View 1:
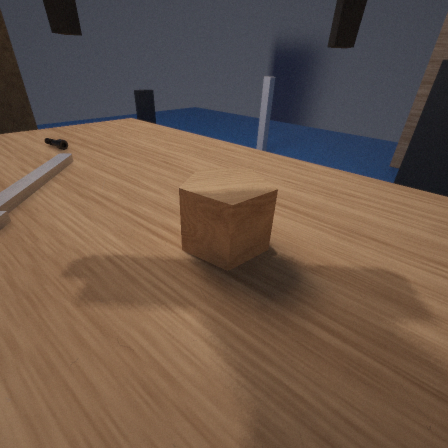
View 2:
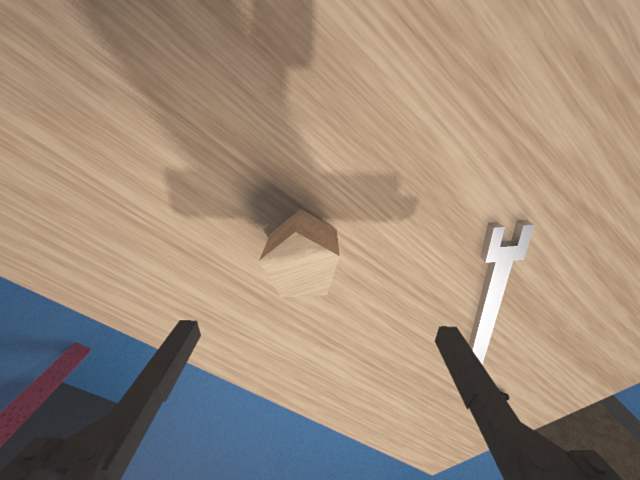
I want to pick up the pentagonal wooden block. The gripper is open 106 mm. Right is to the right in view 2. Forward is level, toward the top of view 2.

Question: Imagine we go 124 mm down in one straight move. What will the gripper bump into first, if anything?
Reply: The table
